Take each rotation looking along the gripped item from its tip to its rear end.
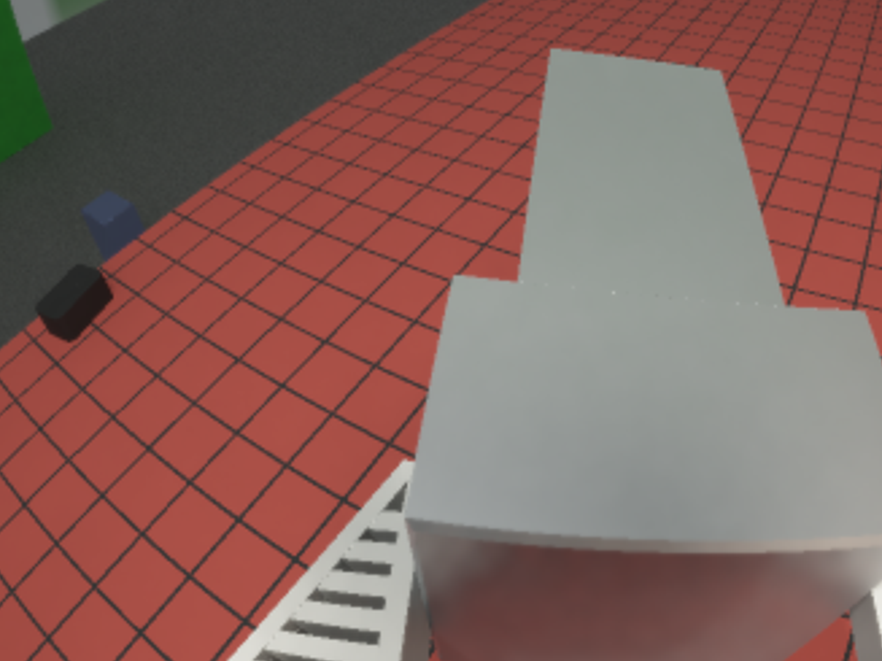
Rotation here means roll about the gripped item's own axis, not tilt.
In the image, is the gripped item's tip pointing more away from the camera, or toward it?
Away

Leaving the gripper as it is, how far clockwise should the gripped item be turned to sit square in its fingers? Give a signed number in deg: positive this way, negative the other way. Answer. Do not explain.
10.8
